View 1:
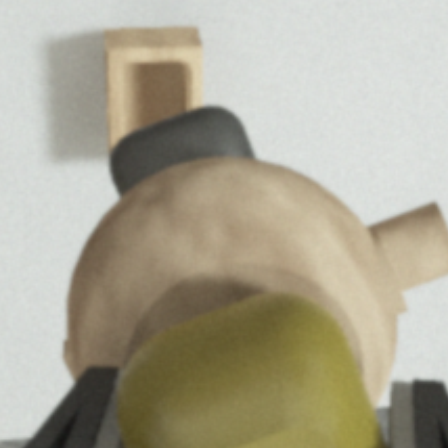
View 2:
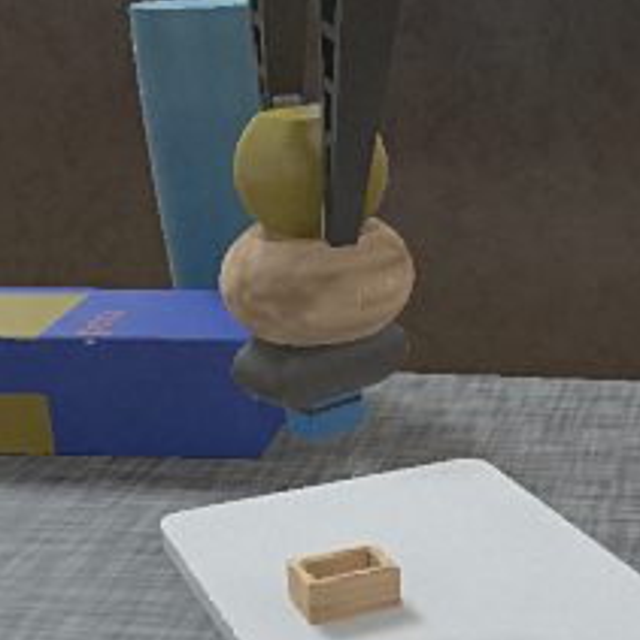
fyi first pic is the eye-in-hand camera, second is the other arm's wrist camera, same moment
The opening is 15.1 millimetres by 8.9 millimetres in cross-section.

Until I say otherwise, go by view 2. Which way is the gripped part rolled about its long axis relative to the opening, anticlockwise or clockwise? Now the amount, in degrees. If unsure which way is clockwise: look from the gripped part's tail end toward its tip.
anticlockwise, 20°
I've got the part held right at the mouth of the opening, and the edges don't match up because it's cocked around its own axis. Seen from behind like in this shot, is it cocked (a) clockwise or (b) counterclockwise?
b
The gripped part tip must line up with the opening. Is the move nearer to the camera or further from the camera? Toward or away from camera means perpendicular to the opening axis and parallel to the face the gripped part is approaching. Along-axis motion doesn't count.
nearer
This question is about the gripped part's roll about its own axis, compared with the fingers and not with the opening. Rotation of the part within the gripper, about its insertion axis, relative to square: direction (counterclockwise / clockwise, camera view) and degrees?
counterclockwise, 20°
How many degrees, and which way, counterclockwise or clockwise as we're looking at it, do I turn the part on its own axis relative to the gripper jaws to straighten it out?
20 degrees clockwise
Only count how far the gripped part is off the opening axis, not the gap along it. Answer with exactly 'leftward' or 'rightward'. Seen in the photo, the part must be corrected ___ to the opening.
rightward
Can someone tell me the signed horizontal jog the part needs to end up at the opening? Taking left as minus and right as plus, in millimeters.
+1.5 mm
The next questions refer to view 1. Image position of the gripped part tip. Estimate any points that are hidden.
(208, 197)
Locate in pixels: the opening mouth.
(155, 113)
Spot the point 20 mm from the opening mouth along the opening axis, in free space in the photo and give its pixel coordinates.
(164, 173)
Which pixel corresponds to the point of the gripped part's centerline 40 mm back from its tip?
(247, 381)
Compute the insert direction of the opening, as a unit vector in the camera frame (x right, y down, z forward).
[-0.21, -0.39, 0.90]
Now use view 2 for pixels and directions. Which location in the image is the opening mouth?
(342, 562)
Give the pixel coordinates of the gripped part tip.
(327, 429)
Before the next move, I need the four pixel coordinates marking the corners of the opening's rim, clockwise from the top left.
(300, 561), (368, 547), (385, 563), (315, 578)
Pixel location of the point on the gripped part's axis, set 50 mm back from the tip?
(310, 166)
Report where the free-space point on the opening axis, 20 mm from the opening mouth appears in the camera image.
(337, 471)
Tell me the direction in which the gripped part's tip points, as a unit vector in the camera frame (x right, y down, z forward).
[0.03, 0.87, 0.49]
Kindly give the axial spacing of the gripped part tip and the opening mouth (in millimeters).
27.1 mm
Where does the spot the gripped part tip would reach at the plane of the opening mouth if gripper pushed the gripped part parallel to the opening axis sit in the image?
(334, 553)
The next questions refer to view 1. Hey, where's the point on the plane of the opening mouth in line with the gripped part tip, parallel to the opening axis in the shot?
(191, 113)
